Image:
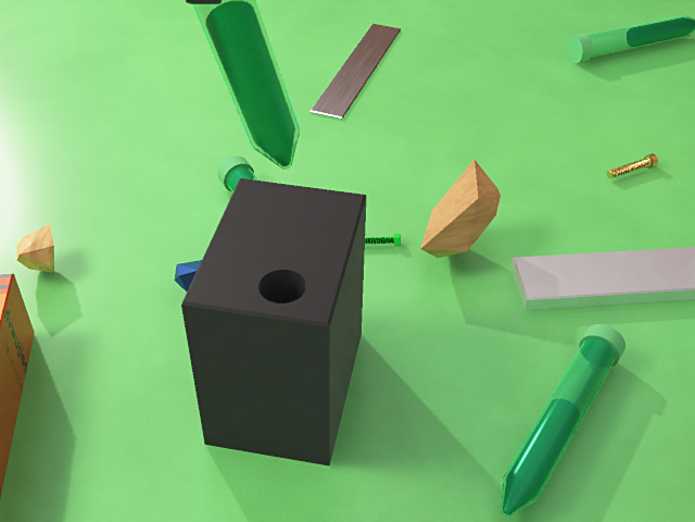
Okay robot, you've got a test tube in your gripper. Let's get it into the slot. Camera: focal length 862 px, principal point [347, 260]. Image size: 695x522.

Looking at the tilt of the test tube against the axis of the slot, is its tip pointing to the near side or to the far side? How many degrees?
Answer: far side, 11°
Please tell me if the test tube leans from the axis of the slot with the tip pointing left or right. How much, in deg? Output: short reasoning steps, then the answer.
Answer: Tip at [286, 164]
30 mm back along its center line: [251, 73]
If it were straight, that would be at [281, 52]
The difference has a component of 31.0 px left
At about 4.68 px/mm, that's 31.0 / 4.68 = 6.6 mm
Its top leans asin(6.6 / 30) = 13° that way, so its tip points right
Final answer: right, 13°
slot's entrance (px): [282, 286]
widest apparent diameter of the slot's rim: 48 px
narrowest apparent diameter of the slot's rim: 34 px
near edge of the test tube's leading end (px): [286, 169]
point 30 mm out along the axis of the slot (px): [278, 201]
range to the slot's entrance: 23.8 cm
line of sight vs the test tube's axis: 43°
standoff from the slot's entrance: 42.5 mm
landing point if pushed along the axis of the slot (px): [291, 290]
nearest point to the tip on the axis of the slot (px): [275, 160]
